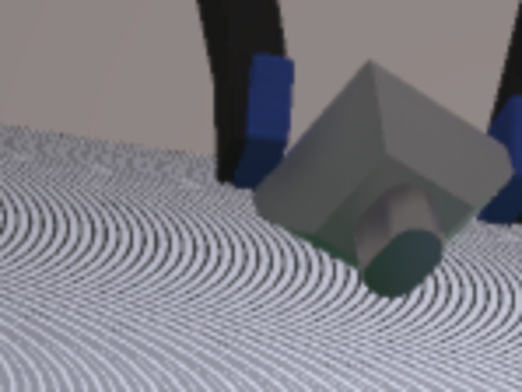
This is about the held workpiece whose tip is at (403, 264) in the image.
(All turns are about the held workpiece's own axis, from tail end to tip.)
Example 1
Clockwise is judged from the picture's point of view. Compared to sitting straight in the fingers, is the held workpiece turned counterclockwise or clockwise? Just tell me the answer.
Clockwise
